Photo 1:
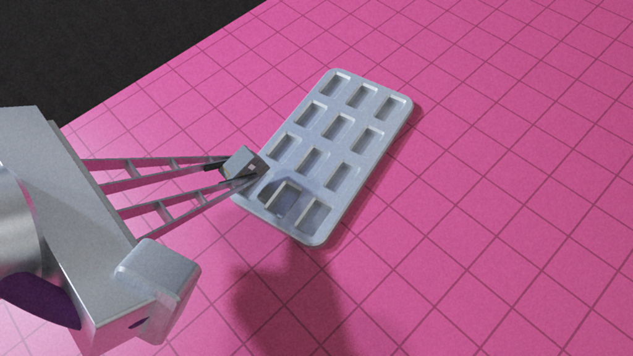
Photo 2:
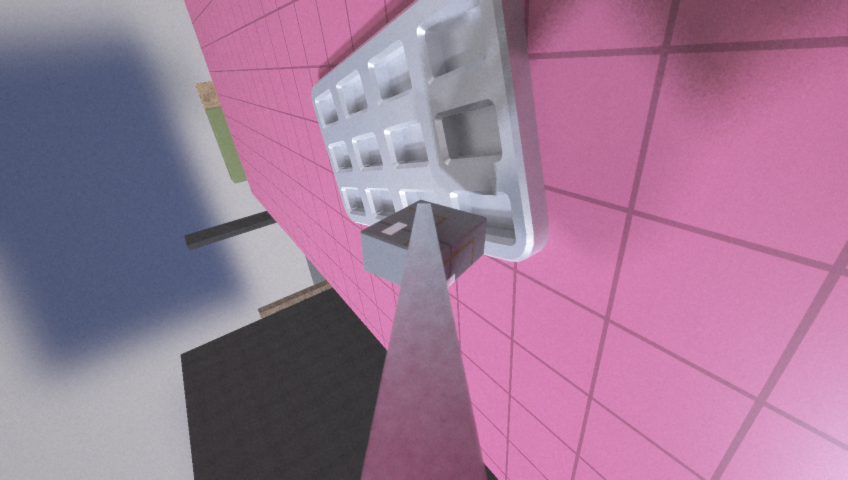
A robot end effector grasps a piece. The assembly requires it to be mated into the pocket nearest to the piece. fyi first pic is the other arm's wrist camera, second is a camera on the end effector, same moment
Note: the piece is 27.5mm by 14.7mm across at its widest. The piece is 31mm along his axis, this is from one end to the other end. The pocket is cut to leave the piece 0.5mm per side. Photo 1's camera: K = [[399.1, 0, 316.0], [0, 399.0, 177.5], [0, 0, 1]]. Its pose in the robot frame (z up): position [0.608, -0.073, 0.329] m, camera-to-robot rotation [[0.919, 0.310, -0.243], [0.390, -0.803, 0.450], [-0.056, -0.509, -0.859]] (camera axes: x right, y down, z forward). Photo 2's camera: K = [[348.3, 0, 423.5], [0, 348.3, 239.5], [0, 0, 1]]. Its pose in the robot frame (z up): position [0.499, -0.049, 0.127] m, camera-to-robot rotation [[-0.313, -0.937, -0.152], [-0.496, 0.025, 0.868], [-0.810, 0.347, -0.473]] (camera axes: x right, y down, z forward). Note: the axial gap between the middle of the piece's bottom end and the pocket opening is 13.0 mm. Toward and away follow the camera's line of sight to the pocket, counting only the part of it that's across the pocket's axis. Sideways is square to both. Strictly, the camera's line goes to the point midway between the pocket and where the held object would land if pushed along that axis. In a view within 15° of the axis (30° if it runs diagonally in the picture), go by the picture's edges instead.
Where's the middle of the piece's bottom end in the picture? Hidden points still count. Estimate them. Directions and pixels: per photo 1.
[253, 174]

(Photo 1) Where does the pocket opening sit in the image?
[254, 182]

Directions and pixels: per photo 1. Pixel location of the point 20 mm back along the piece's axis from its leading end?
[242, 167]

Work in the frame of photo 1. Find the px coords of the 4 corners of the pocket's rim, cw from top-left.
[257, 166], [272, 174], [251, 200], [236, 191]

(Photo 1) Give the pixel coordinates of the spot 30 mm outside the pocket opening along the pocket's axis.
[247, 163]

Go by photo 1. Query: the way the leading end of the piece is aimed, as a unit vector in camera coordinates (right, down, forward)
[0.25, 0.24, 0.94]

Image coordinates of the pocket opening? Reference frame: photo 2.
[480, 216]

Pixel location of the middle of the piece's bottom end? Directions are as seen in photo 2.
[451, 226]

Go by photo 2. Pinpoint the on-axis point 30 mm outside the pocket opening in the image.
[413, 245]

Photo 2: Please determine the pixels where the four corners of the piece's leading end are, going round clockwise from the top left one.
[421, 200], [486, 218], [482, 253], [421, 233]

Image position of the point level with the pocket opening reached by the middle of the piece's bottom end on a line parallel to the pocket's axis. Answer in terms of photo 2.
[478, 214]

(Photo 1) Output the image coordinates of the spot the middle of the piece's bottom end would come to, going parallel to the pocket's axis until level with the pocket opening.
[256, 182]

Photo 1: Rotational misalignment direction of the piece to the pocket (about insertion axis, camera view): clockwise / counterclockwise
clockwise

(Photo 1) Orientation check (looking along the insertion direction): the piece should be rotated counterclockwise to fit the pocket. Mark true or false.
True

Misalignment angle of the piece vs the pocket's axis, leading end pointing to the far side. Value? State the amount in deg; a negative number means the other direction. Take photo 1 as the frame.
11

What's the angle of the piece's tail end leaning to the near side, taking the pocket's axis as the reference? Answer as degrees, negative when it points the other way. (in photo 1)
11

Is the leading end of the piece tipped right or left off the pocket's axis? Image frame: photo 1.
right

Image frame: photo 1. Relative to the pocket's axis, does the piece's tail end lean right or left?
left
